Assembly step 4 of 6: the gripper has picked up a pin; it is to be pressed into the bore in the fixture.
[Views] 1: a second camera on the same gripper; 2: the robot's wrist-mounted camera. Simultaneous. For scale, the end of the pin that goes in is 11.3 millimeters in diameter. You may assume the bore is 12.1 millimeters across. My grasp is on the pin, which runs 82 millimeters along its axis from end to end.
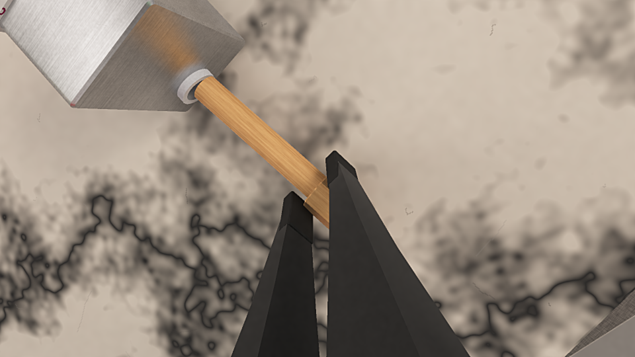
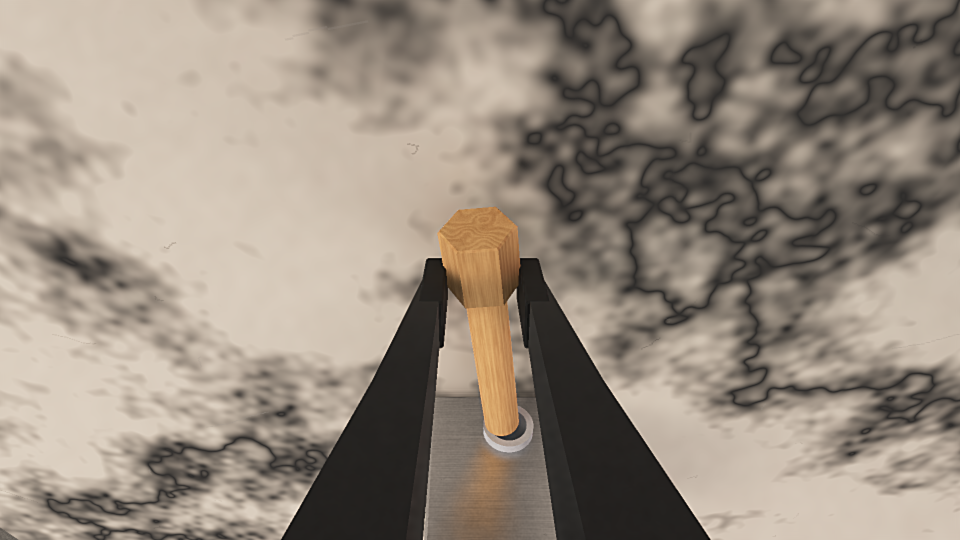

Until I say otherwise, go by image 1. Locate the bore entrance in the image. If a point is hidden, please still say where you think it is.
(199, 89)

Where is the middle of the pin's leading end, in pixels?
(204, 87)

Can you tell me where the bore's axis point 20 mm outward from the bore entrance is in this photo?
(231, 124)

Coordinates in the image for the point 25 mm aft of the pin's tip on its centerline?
(248, 126)

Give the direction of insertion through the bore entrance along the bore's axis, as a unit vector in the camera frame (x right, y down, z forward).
[-0.68, -0.73, 0.07]

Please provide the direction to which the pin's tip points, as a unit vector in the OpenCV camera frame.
[-0.74, -0.66, 0.10]

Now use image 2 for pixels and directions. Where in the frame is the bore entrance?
(508, 424)

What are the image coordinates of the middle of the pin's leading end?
(501, 421)

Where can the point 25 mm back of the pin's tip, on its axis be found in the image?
(495, 374)

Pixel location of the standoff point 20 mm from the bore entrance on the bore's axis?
(510, 387)

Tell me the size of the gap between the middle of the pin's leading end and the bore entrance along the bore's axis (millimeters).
0.7

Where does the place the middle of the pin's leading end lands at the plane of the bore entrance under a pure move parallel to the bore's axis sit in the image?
(501, 422)

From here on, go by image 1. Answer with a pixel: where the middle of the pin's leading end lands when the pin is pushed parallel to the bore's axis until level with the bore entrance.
(203, 86)

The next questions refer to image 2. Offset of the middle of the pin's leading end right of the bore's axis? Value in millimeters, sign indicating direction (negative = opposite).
-2.2

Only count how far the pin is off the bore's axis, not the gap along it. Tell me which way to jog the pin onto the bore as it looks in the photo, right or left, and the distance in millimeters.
Right, 2.2 millimeters

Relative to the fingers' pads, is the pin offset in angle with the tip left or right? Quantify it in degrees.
6° right

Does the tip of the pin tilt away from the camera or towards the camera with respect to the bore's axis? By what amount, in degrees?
1° away

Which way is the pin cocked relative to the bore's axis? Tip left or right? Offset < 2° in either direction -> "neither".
right

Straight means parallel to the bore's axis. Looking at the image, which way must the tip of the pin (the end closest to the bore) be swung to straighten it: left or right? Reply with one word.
left

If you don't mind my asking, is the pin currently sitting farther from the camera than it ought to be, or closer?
farther
